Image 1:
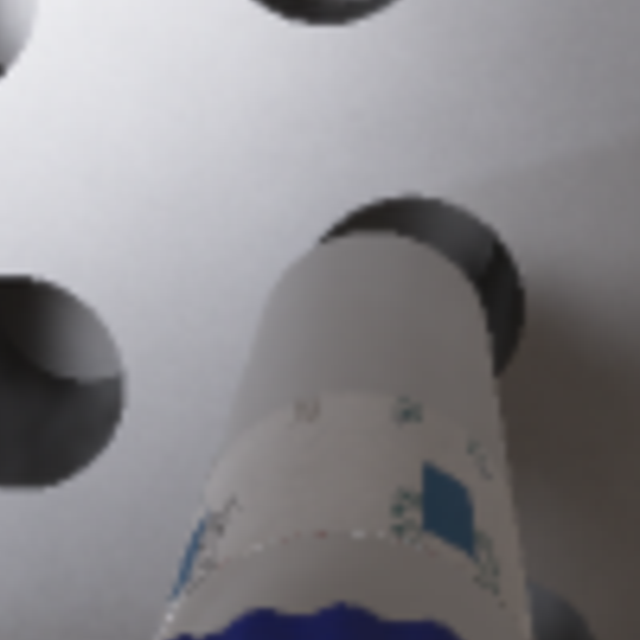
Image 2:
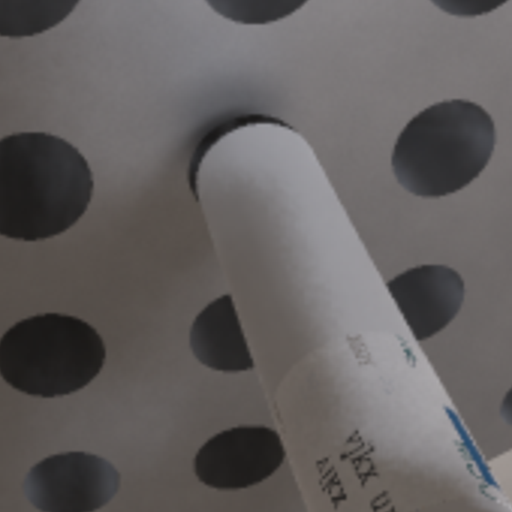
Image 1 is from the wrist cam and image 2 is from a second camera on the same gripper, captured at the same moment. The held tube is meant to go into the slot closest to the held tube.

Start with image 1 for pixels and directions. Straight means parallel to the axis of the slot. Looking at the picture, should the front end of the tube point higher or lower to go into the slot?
lower
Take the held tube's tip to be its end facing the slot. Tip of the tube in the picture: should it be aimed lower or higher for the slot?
lower
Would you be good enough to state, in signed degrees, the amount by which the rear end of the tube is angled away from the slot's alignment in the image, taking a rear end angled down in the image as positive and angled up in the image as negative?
+2°
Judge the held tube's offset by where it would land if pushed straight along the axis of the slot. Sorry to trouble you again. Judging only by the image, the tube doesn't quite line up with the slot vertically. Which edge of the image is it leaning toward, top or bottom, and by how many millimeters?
Bottom, 1.7 mm
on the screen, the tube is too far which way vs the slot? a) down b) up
a
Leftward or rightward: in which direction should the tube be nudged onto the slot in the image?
Rightward
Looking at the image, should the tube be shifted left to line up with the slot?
No
